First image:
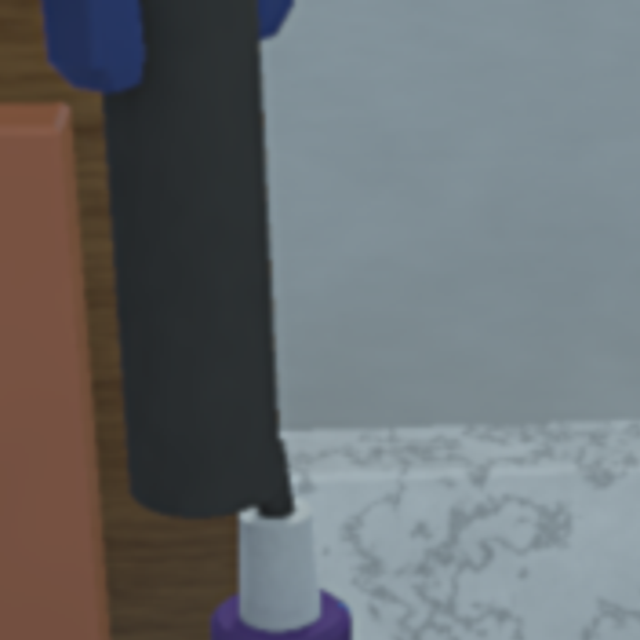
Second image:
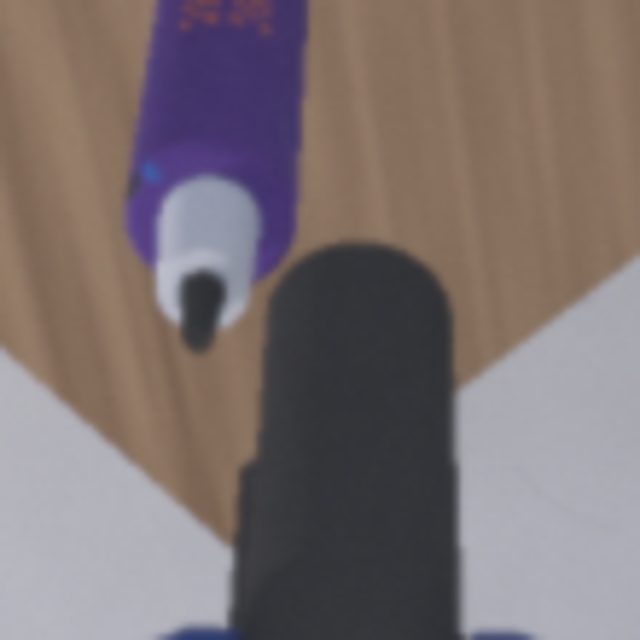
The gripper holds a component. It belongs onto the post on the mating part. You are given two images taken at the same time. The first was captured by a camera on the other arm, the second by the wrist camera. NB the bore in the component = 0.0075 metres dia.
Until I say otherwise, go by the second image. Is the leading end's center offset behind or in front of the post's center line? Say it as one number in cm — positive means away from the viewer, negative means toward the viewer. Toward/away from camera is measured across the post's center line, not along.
-0.2
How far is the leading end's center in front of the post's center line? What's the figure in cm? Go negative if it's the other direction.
0.2
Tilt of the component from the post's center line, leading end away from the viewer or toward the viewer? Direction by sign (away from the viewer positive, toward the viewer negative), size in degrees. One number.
0
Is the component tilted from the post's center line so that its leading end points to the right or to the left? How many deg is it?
0 degrees
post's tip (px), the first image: (272, 442)
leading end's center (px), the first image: (206, 488)
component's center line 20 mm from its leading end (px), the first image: (190, 223)
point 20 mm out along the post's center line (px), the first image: (259, 186)
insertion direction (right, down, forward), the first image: [0.00, 0.93, 0.37]
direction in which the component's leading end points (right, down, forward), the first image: [0.00, 0.93, 0.37]
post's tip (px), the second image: (197, 340)
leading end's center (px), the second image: (359, 320)
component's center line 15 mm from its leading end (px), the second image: (356, 465)
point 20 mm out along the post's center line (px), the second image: (176, 539)
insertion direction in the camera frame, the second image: [0.00, -0.60, 0.80]
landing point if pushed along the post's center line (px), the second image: (359, 319)
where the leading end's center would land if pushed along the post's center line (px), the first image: (206, 490)
